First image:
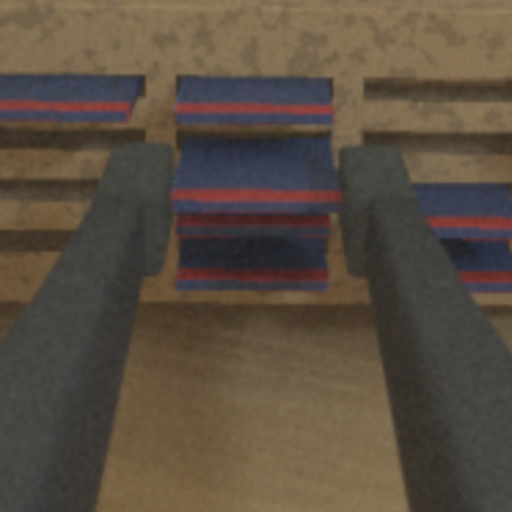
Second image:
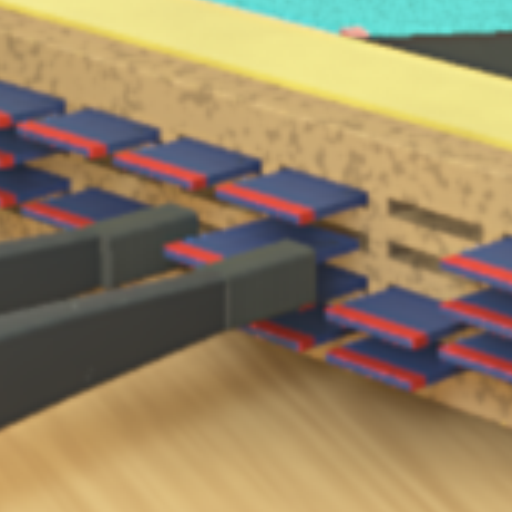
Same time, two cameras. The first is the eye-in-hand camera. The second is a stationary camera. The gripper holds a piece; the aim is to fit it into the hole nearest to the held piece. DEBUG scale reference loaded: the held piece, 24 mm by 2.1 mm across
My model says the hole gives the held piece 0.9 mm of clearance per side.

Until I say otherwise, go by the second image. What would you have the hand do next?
It's lined up and straight, so slide it straight in.
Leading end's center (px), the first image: (257, 143)
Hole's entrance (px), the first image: (254, 140)
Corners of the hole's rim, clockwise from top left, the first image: (176, 128), (332, 129), (331, 153), (176, 151)
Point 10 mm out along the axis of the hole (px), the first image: (254, 157)
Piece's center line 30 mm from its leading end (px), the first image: (256, 201)
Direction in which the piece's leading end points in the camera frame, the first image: [-0.03, -0.26, 0.96]
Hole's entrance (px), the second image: (323, 229)
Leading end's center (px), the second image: (318, 231)
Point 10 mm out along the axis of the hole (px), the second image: (289, 239)
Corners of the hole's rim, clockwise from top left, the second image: (279, 205), (369, 234), (369, 252), (279, 224)
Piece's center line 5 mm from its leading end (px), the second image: (301, 236)
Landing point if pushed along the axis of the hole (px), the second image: (325, 229)
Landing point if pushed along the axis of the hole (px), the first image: (257, 140)
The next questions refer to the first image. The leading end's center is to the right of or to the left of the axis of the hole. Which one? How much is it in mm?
Right, 0.4 mm
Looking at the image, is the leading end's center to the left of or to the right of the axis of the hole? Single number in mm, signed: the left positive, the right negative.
-0.4
